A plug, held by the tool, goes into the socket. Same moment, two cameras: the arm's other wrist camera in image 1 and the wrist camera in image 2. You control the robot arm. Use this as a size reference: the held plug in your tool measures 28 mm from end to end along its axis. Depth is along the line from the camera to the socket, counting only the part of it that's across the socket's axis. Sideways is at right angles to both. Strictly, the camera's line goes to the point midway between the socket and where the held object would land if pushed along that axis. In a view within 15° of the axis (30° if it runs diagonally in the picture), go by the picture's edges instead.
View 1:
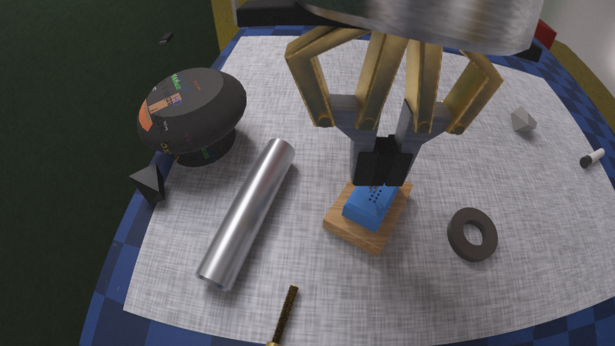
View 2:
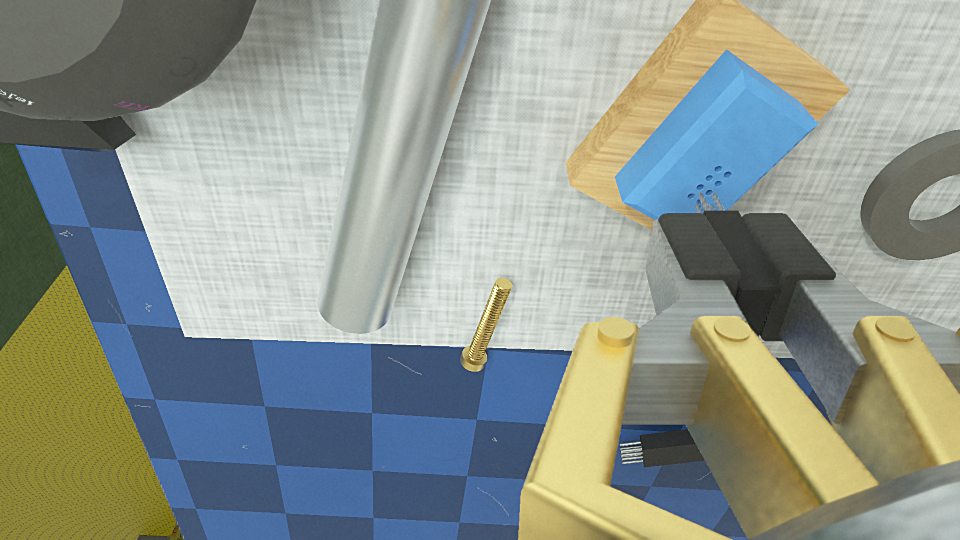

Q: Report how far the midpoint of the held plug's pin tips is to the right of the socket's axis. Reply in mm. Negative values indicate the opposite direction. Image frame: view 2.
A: -3.2
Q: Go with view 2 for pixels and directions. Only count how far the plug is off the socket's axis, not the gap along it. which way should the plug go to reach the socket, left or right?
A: right
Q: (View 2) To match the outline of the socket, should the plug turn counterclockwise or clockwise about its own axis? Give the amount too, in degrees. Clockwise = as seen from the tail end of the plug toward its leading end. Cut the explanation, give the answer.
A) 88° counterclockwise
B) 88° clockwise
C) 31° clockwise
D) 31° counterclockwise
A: C
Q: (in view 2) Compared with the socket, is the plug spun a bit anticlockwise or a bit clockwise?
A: anticlockwise
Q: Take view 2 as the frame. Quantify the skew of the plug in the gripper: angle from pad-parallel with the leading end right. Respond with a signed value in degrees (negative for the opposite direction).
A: 0
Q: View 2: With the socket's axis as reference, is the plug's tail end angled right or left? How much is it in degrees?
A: 0°
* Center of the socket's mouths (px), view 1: (375, 195)
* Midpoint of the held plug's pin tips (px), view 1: (371, 185)
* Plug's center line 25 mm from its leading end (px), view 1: (383, 151)
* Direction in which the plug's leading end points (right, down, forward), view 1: [-0.01, 0.61, 0.80]
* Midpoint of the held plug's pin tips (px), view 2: (702, 211)
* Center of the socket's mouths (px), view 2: (709, 185)
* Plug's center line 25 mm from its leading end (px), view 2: (743, 300)
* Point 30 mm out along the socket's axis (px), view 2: (759, 284)
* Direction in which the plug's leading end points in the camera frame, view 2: [0.00, -0.65, 0.76]
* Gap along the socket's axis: 8.8 mm
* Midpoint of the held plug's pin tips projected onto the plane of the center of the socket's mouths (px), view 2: (690, 186)
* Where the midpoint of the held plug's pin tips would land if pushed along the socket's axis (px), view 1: (368, 195)
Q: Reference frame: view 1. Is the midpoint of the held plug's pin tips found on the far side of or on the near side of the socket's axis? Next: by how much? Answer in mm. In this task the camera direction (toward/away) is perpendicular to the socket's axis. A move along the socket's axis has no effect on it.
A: Near side, 1.6 mm
